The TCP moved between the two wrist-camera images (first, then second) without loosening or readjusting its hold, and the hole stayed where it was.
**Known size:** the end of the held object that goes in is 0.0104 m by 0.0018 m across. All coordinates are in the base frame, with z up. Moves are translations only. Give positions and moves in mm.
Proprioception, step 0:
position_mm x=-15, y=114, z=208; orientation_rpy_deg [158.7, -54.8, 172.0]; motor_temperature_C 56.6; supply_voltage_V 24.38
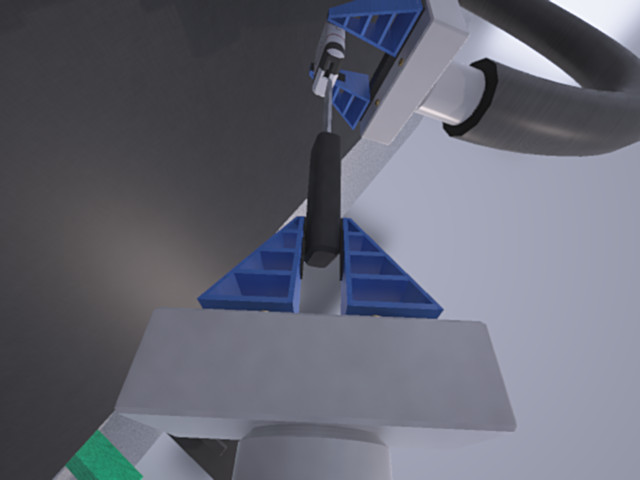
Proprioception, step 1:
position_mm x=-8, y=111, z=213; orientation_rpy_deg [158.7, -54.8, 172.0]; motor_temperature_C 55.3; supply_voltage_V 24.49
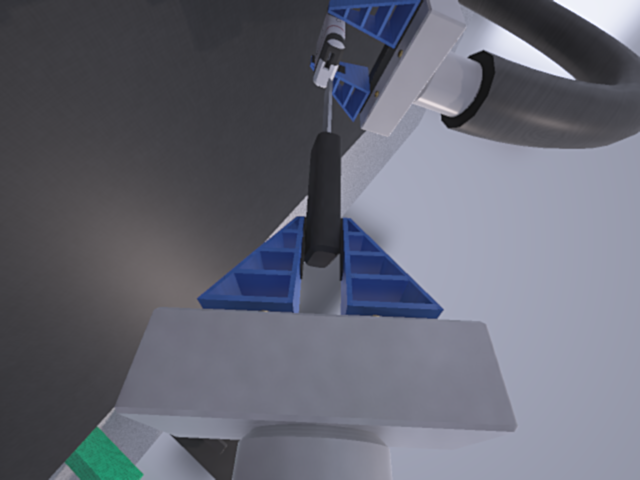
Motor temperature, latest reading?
55.3 C
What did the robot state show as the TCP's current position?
x=-8, y=111, z=213
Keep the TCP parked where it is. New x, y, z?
x=-8, y=111, z=213
